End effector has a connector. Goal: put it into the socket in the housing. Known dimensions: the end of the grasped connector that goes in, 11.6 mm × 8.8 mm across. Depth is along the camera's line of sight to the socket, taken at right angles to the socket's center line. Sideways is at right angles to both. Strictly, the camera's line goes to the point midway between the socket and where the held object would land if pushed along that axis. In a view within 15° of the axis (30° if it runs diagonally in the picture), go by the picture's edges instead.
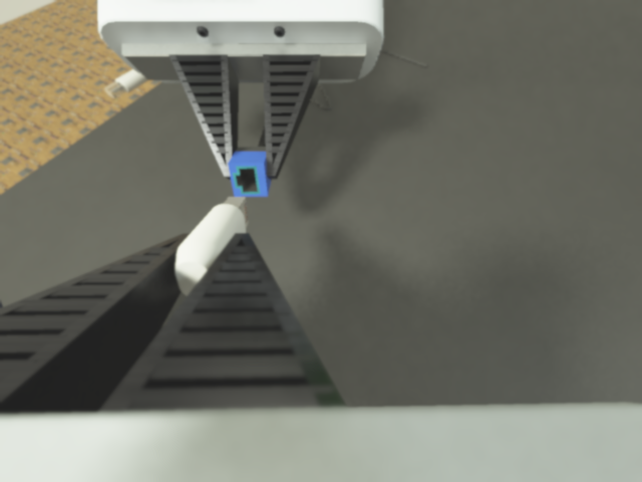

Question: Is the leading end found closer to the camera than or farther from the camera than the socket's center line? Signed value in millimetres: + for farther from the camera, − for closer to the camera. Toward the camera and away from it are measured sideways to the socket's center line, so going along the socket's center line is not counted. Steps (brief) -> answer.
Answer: Leading end at (239, 210), socket at (248, 180)
Gap along the axis ≈ 24.2 mm
Pushed straight in, it lands at (249, 184)
Its miss has a component of 3.0 px farther from the camera
Scale that way ≈ 1.84 px/mm
Offset = 3.0 / 1.84 = 1.6 mm
Answer: 1.6
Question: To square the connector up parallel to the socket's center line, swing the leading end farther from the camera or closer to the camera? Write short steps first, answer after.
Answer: If it were straight, the connector would be seen about 34° from end-on
It's seen about 26° from end-on
Its rear end leans 34 - 26 = 8° closer to the camera, so its leading end points farther from the camera
Answer: Closer
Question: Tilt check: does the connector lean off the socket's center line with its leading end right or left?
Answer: Right
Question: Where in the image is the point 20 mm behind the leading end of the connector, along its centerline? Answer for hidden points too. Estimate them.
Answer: (225, 232)
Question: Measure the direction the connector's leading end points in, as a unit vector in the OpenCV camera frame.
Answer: [-0.02, -0.47, 0.88]
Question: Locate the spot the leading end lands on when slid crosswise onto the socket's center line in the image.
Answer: (238, 206)
